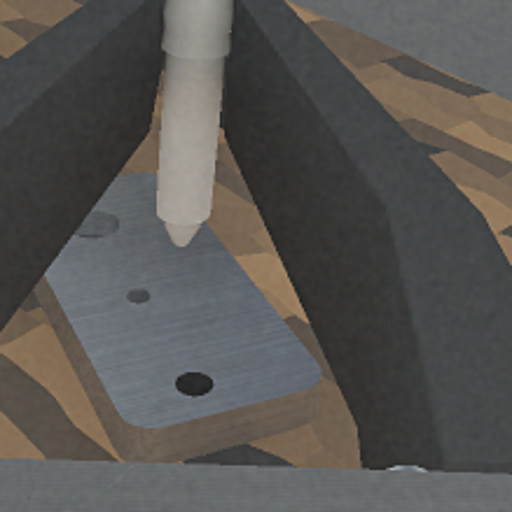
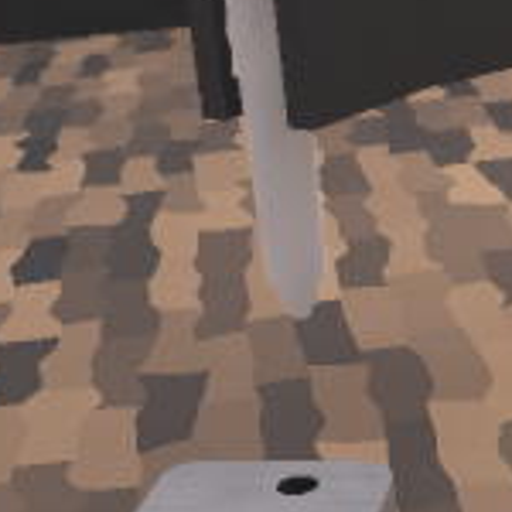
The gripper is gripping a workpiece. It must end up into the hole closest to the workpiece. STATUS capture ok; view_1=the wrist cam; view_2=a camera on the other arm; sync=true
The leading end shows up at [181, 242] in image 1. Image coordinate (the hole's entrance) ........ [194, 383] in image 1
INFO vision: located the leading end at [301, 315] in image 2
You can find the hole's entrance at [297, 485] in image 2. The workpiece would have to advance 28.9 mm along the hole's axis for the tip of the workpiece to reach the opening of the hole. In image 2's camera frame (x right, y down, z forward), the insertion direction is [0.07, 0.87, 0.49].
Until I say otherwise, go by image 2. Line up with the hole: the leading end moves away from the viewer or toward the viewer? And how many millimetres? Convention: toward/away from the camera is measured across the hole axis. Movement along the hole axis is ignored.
away, 2.2 mm
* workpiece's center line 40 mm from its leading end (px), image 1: [198, 23]
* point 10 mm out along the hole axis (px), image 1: [198, 336]
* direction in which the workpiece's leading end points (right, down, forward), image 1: [-0.11, 0.95, 0.30]
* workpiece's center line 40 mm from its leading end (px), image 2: [269, 40]
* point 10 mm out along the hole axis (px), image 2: [290, 428]
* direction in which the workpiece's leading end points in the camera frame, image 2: [0.07, 0.87, 0.49]
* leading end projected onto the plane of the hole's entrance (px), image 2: [321, 488]
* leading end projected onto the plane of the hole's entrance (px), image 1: [169, 385]
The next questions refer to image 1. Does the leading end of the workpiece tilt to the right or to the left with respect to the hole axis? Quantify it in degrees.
0°
